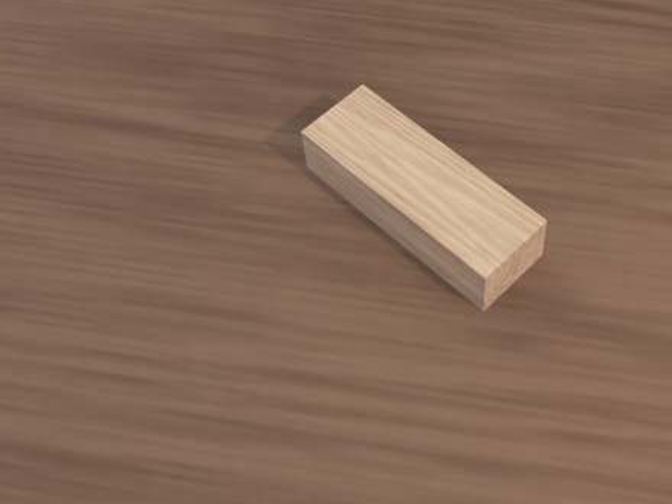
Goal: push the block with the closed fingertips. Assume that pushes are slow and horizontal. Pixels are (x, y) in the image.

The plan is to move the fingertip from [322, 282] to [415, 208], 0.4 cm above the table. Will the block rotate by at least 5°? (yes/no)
no
